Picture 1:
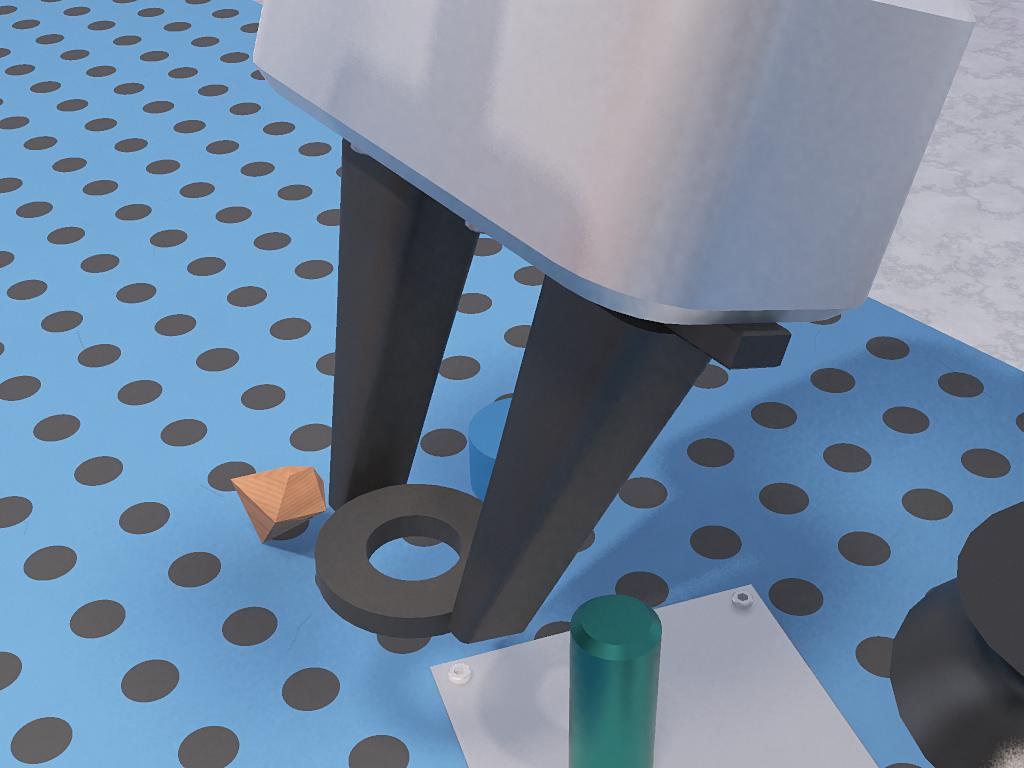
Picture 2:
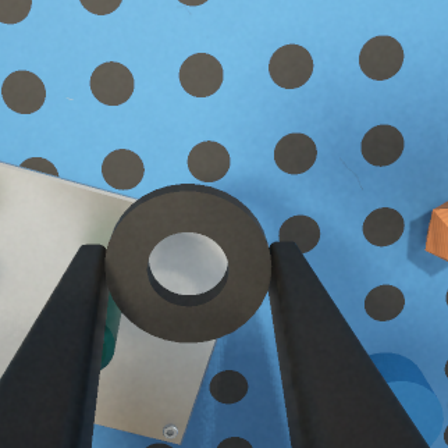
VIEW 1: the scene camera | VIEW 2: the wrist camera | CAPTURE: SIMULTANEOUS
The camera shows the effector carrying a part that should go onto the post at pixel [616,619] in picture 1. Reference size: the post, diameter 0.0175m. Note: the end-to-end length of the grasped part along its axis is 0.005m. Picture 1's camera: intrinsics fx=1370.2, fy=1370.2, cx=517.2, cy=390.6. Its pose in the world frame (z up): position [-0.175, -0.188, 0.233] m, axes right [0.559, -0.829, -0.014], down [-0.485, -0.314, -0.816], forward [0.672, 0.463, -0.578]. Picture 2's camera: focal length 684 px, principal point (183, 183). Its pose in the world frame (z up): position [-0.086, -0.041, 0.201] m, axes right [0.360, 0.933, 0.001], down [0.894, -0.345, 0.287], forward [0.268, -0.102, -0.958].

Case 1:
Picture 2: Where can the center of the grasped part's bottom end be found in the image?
(188, 259)
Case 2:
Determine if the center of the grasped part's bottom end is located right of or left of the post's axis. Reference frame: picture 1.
left
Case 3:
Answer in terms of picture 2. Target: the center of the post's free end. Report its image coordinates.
(79, 349)
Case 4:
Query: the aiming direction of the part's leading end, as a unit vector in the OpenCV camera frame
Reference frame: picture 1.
[-0.03, 0.81, 0.58]
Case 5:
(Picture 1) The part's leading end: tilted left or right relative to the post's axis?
left
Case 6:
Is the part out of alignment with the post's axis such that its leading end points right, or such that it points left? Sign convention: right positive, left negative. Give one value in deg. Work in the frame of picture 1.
-2
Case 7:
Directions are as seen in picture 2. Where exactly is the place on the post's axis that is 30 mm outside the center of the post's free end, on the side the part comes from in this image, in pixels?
(59, 423)
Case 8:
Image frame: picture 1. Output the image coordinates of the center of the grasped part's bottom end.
(414, 568)
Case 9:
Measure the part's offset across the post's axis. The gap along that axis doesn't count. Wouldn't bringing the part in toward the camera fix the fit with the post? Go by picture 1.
Yes
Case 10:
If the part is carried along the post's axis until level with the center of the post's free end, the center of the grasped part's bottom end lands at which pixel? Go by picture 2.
(188, 247)
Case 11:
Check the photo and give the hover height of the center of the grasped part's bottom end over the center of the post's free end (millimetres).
7 mm
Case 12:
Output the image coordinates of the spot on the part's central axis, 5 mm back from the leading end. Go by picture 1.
(414, 548)
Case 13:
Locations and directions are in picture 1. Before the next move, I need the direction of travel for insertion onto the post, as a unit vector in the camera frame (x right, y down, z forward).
[0.01, 0.82, 0.58]
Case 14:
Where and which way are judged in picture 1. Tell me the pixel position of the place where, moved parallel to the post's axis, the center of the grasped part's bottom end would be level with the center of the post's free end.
(416, 596)
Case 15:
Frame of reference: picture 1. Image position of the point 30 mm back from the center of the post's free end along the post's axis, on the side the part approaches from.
(620, 496)
